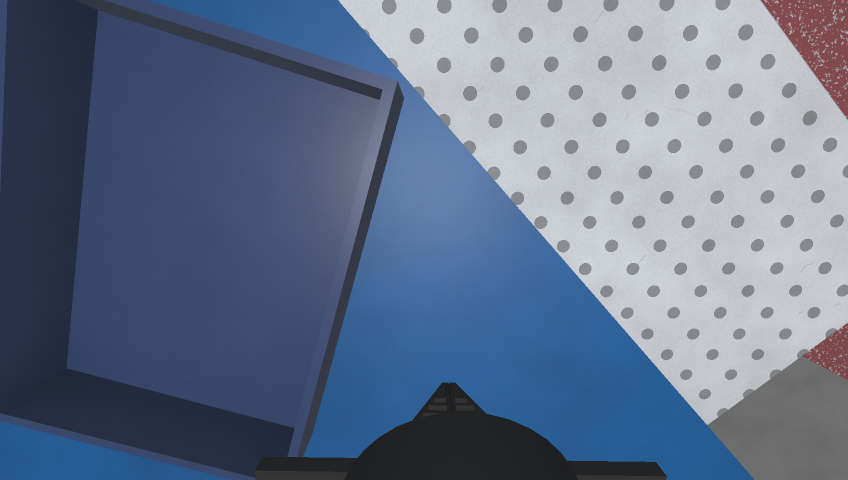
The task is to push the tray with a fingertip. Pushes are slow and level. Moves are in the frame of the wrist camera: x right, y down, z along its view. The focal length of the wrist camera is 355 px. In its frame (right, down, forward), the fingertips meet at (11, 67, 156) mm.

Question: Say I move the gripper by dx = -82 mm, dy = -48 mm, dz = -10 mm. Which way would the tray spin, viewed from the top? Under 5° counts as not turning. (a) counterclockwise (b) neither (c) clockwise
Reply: b

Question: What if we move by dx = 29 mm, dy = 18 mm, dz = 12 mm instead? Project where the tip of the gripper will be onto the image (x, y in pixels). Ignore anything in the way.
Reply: (507, 419)
